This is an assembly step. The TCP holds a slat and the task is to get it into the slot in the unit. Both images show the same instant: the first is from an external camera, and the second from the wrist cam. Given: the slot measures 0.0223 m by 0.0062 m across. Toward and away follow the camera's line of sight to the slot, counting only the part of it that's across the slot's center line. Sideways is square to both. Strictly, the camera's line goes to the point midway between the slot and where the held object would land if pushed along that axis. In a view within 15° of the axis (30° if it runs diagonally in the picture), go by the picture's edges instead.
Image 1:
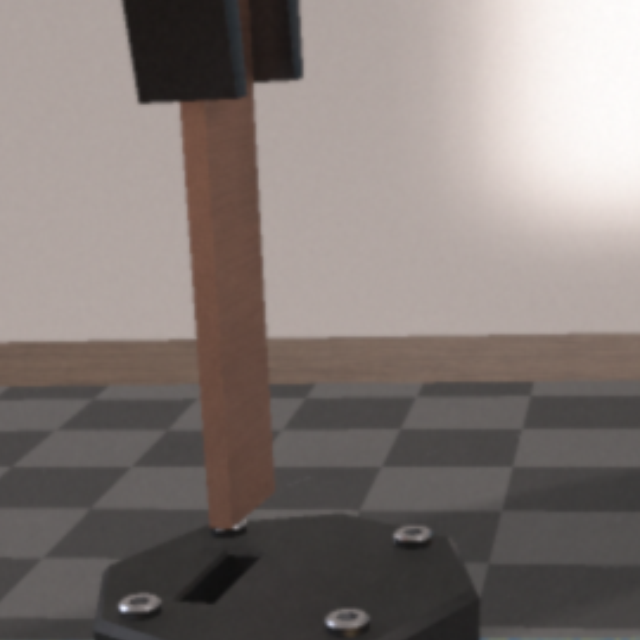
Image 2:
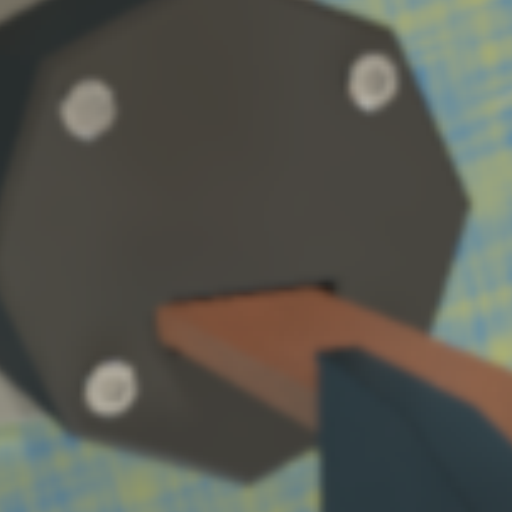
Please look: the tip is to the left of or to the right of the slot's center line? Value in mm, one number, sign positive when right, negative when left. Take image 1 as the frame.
4.9
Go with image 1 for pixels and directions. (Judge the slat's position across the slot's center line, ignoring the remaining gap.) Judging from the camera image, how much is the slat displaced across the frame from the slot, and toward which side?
4.9 mm toward the right
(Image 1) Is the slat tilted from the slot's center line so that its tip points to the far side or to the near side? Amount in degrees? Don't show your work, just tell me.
near side, 0.5°
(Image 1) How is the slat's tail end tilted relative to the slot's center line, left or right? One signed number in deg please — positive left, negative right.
-1.4
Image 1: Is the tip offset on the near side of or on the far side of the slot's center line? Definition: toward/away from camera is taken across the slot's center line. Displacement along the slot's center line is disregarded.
far side
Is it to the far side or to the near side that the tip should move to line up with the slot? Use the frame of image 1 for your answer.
near side
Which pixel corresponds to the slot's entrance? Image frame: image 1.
(220, 575)
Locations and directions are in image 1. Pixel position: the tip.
(243, 509)
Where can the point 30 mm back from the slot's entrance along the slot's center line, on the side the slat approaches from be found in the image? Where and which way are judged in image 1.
(203, 399)
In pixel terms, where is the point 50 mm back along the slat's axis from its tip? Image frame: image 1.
(224, 200)
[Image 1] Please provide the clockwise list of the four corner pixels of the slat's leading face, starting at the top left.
(209, 528), (253, 491), (275, 492), (232, 530)
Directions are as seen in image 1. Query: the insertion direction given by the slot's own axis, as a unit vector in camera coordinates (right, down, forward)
[0.06, 0.91, 0.41]
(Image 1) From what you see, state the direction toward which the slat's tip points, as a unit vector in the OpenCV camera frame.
[0.03, 0.92, 0.40]
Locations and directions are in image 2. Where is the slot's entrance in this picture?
(257, 315)
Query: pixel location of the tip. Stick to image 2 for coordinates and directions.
(236, 312)
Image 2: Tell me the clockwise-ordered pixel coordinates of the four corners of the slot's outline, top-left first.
(172, 301), (336, 281), (339, 329), (175, 350)
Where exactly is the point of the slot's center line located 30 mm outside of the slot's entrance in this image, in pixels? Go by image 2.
(348, 361)
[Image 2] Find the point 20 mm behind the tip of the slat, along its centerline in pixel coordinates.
(293, 340)
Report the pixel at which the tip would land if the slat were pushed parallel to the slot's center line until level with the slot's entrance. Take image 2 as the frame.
(210, 299)
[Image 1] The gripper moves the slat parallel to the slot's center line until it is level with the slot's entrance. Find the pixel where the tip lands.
(248, 563)
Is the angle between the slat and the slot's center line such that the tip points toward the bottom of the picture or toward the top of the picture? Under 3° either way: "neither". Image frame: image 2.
neither
